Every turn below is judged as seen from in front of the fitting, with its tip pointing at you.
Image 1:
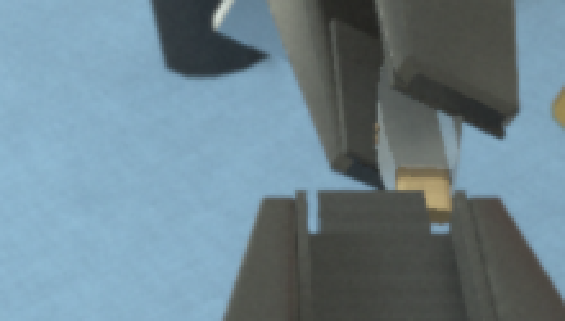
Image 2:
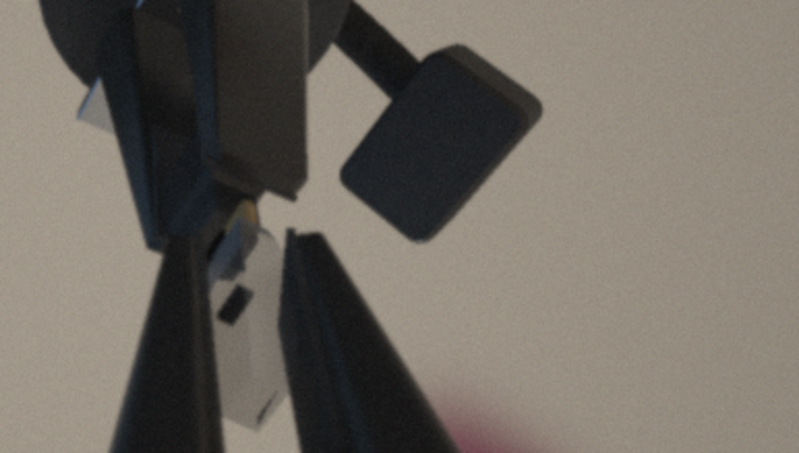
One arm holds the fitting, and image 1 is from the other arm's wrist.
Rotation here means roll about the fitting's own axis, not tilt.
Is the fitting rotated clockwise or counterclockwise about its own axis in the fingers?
counterclockwise
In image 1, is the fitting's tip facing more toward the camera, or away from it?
toward
